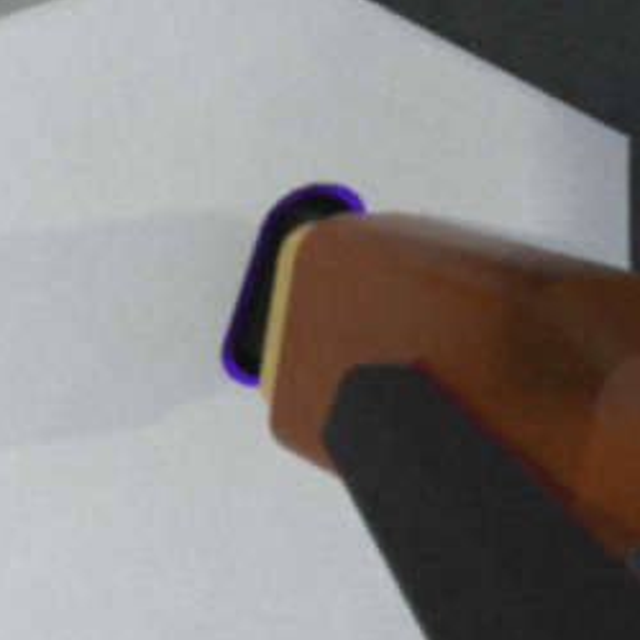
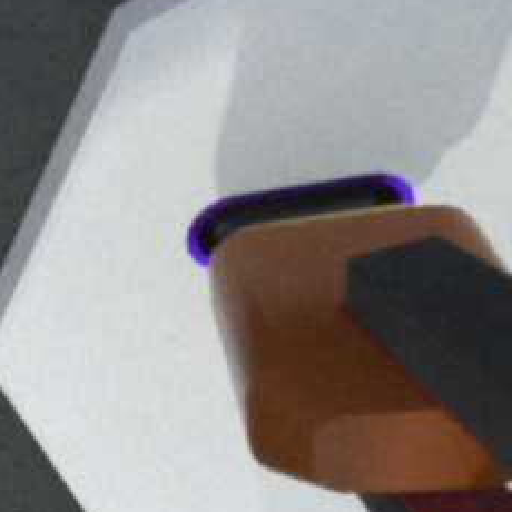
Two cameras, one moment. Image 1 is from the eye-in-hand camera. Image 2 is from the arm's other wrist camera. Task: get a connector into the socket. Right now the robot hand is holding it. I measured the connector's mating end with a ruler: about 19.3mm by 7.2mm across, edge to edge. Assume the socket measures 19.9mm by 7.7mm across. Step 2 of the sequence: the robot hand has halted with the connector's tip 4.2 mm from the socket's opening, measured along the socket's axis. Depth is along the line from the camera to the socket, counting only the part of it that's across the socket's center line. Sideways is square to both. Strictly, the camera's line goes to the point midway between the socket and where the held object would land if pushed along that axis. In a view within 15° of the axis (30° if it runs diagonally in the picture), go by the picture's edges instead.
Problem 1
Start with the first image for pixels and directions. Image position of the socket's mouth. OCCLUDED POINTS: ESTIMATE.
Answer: (291, 288)

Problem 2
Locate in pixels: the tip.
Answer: (304, 317)

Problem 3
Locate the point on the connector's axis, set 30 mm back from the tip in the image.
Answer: (544, 414)

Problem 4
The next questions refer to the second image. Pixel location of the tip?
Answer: (325, 242)

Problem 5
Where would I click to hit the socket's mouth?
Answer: (297, 223)

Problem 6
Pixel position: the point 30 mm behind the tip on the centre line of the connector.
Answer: (392, 392)

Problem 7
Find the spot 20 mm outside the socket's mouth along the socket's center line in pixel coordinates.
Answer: (373, 321)

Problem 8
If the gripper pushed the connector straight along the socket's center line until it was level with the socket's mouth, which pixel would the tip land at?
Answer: (310, 224)

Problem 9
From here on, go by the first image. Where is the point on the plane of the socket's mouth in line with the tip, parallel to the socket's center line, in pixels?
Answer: (283, 301)

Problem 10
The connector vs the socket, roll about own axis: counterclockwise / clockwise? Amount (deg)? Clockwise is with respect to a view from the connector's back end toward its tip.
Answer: Counterclockwise, 4°

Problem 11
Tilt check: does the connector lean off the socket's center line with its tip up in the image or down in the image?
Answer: Down

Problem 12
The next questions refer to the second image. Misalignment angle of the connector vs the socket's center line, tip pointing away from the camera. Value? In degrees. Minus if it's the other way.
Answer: 9

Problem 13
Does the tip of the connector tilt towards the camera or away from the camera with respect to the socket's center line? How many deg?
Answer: Away, 9°
